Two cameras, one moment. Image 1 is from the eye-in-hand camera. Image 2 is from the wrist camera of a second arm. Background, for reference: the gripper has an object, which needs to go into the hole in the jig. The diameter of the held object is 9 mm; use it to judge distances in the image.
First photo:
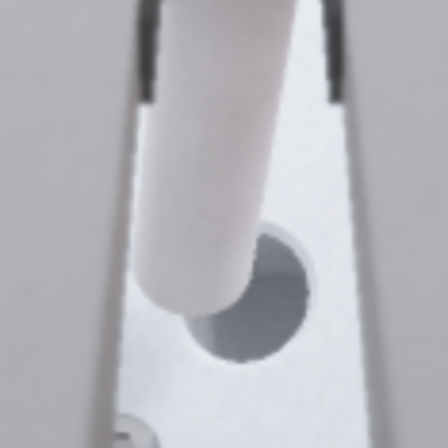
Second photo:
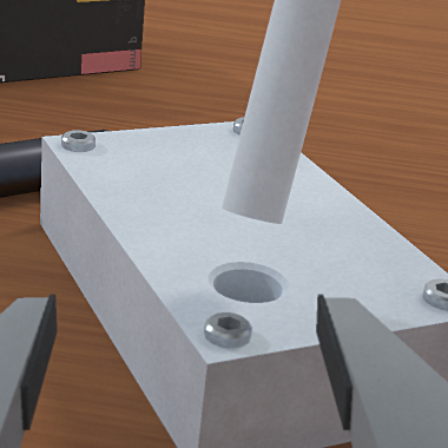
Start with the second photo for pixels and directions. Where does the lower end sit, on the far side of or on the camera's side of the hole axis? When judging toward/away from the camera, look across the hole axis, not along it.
Camera's side
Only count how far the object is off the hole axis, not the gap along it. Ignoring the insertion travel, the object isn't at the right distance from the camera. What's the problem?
It's too close to the camera.
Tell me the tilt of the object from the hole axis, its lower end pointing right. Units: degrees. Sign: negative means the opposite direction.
-7
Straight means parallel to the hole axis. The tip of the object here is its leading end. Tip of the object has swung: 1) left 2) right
1
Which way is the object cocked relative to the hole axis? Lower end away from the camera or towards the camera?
Towards
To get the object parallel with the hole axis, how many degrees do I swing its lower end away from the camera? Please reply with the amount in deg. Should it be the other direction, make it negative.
21
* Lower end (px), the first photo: (192, 261)
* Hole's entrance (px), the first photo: (242, 293)
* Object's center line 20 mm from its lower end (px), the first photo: (212, 109)
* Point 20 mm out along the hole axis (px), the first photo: (183, 216)
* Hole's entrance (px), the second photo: (248, 281)
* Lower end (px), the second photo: (251, 215)
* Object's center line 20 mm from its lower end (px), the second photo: (287, 79)
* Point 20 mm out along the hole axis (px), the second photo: (263, 160)
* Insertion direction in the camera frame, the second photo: [-0.08, 0.89, 0.45]
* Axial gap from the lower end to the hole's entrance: 11.8 mm
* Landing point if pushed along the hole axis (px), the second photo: (242, 285)
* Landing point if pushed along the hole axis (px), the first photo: (226, 304)
